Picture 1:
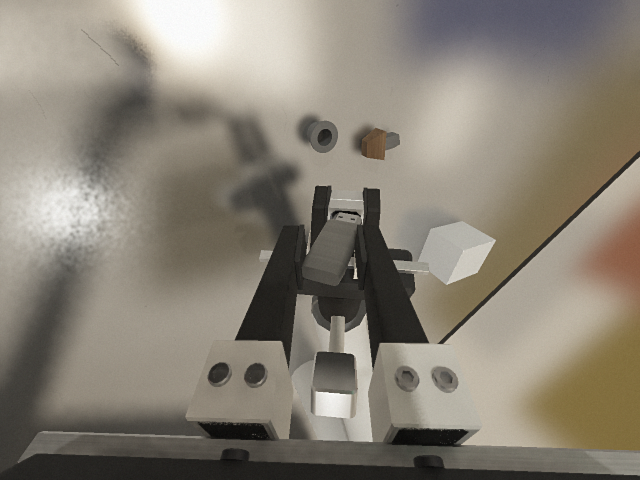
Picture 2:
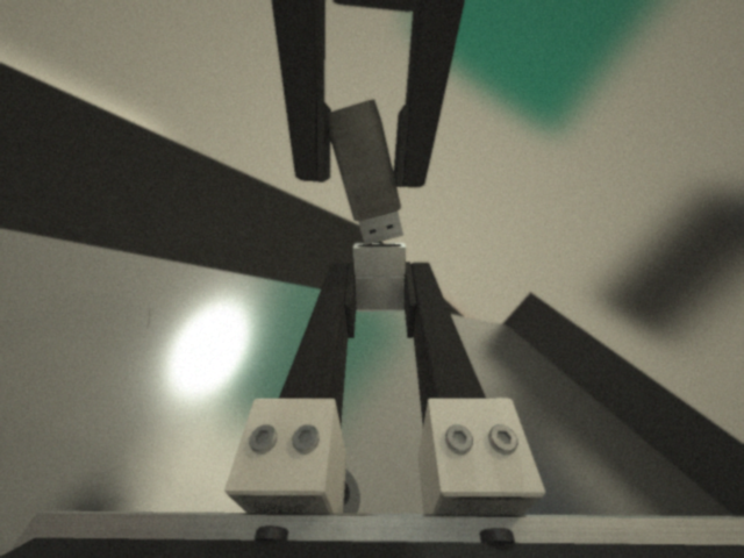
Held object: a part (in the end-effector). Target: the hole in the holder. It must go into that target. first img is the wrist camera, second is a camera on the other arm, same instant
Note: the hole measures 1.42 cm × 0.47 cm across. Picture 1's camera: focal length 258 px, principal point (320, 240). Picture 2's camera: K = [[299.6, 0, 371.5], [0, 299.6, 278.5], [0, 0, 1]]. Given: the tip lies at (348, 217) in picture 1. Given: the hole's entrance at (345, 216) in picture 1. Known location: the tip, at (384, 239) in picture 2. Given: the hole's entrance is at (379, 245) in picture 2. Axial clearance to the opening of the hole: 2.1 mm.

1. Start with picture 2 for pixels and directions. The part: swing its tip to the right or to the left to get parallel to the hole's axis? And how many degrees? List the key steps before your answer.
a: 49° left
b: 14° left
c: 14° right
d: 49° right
Tip at (384, 239)
30 mm back along its center line: (361, 151)
If it were straight, that would be at (383, 148)
The difference has a component of 21.7 px to the left
At about 3.05 px/mm, that's 21.7 / 3.05 = 7.1 mm
Its tail end leans asin(7.1 / 30) = 14° that way, so its tip points to the right
Answer: b
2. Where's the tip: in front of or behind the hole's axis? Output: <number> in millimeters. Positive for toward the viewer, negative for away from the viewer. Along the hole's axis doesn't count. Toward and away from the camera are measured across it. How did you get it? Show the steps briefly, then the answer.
Picture 2: tip at (384, 239), hole at (379, 245)
Picture 1: tip at (348, 217), hole at (345, 216)
Let g be the gap along the axis, d the offset away from picture 2's camera, and s the offset to the right in picture 2
s ≈ 1.7 mm
In picture 2 it looks 2.2 mm out along the axis: 0.99 g + 0.17 d = 2.2
In picture 1 it looks 0.4 mm out along the axis: 0.48 g - 0.88 d + 0.01 s = 0.4
Solving: g = 2.1 mm, d = 0.7 mm
Answer: -0.7
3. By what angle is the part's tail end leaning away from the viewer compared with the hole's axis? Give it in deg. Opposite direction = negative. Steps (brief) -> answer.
If it were straight, the part would be seen about 81° from end-on
It's seen about 76° from end-on
Its tail end leans 81 - 76 = 5° toward the viewer, so its tip points away from the viewer
Answer: -5
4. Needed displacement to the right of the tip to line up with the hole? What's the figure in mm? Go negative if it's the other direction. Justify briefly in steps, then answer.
Tip at (384, 239), hole at (379, 245)
Gap along the axis ≈ 2.1 mm
Pushed straight in, it lands at (384, 245)
Its miss has a component of 4.7 px to the right
Scale that way ≈ 2.78 px/mm
Offset = 4.7 / 2.78 = 1.7 mm
Answer: -1.7
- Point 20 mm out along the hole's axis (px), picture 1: (344, 237)
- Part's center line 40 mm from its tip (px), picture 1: (321, 271)
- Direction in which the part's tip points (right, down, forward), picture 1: [0.35, -0.59, 0.73]
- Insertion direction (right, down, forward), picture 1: [0.11, -0.55, 0.83]
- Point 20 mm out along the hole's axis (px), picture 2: (378, 187)
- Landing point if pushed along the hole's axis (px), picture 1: (348, 215)
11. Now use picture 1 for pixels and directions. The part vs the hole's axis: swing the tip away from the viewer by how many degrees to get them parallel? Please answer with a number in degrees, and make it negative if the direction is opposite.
+5
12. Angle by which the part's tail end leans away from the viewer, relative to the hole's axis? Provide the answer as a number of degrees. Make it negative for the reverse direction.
+5
